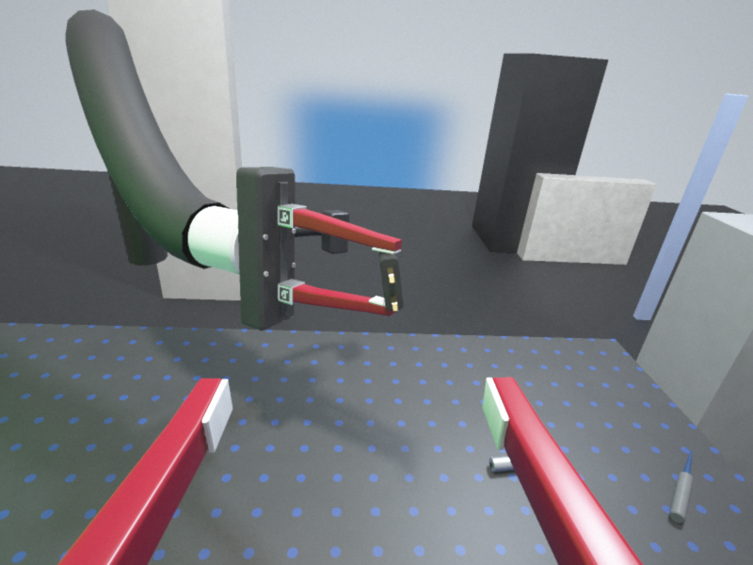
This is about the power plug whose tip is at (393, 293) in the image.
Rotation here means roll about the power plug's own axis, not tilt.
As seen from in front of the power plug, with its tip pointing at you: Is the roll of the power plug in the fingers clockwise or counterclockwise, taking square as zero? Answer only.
counterclockwise
